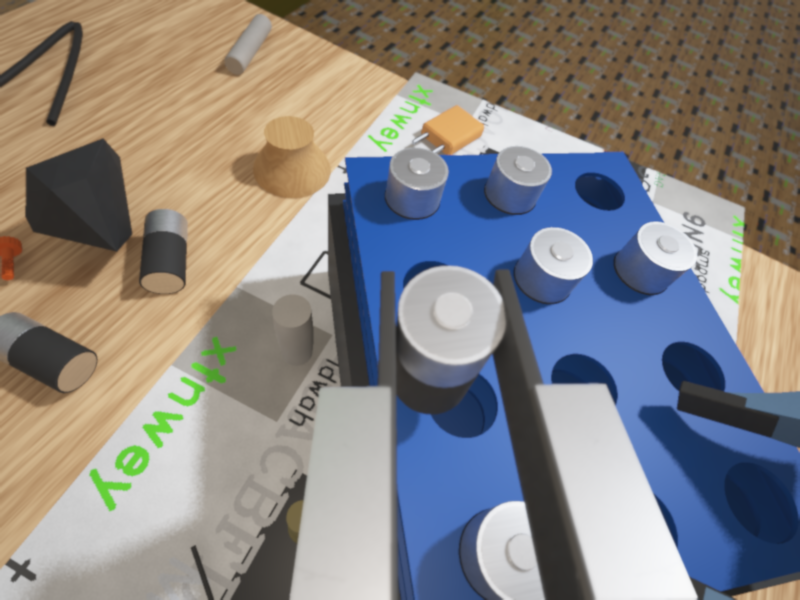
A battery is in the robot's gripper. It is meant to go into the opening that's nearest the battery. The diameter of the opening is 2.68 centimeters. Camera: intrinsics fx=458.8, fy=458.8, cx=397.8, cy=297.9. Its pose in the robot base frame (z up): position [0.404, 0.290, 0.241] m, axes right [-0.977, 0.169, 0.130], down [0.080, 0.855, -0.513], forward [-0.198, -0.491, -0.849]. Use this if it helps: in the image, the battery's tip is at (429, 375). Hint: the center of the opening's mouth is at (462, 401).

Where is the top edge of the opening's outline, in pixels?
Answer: (460, 367)

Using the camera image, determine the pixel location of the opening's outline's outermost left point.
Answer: (426, 399)

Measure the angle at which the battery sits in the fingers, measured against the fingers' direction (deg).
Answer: 69°

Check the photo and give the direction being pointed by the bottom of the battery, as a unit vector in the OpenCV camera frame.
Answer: [-0.05, 0.45, 0.89]

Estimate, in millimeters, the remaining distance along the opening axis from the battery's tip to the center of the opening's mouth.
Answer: 17.0 mm

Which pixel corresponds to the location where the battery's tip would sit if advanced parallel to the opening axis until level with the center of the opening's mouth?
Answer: (421, 393)

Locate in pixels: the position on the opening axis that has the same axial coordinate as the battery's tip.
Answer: (475, 384)

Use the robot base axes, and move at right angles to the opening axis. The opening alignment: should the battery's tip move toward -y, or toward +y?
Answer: +y

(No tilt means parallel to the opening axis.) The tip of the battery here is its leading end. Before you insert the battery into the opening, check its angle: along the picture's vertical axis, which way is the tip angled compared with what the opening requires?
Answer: Up

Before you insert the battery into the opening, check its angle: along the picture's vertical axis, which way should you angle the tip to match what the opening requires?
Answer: Down

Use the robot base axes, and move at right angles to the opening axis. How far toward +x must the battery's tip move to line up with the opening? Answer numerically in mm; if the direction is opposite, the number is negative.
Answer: -14.8

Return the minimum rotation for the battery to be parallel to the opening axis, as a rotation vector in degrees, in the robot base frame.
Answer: [3, -5, 0]

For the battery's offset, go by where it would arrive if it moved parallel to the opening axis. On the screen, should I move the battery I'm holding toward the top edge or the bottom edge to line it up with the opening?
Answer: bottom

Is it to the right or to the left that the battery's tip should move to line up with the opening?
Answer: right

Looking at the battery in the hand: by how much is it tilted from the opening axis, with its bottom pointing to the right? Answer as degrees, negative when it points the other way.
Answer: 5

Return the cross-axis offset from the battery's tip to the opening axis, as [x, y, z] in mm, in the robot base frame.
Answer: [-14.8, 5.0, 0.0]

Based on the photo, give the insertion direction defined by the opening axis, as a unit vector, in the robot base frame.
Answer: [0.00, 0.00, -1.00]
